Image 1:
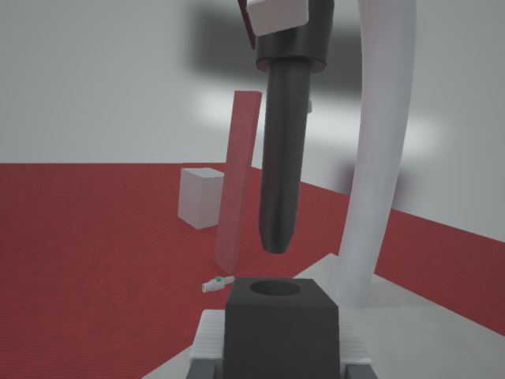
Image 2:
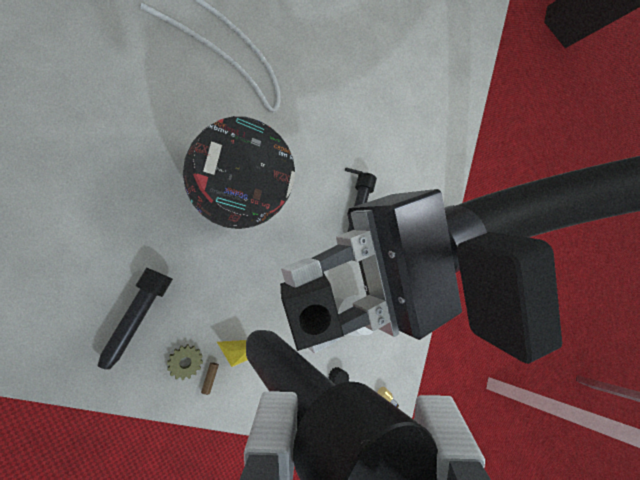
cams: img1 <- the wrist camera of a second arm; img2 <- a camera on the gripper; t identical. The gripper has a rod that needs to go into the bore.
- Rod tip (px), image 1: [274, 247]
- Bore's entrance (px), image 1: [274, 287]
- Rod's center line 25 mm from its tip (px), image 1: [278, 201]
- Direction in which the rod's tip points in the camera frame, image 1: [-0.05, 0.97, 0.24]
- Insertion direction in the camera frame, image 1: [-0.02, 0.99, -0.12]
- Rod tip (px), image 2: [257, 341]
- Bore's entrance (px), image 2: [315, 319]
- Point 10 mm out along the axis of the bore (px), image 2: [317, 327]
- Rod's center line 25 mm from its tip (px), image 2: [272, 358]
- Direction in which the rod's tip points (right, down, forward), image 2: [-0.47, -0.01, 0.88]
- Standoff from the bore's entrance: 0.0105 m
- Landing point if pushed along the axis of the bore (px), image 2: [258, 332]
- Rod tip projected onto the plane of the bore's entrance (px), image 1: [274, 268]
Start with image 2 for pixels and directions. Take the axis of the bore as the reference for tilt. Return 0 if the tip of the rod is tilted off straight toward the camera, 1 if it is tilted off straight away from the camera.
1
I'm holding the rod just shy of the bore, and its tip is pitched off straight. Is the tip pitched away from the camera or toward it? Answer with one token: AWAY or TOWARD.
AWAY
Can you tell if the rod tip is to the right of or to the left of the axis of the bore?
Left
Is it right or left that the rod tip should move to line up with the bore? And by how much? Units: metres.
0.0332 m right
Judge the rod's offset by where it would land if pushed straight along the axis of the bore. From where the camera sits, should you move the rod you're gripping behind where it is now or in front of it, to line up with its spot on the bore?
In front
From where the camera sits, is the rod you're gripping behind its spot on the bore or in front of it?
Behind
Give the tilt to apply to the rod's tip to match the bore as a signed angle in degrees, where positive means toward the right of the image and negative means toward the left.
+20°
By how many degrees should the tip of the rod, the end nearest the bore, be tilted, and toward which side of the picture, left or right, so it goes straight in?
20° to the right
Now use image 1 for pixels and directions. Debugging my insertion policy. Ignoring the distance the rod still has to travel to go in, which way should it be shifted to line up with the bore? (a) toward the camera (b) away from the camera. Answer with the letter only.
a
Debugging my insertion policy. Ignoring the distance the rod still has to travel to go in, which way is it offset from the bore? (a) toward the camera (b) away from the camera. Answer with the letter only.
b
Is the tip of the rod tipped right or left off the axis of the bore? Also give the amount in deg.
4° left
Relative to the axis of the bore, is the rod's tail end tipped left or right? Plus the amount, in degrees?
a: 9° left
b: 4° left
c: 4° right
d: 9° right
c
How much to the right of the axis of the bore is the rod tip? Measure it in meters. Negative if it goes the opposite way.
-0.0001
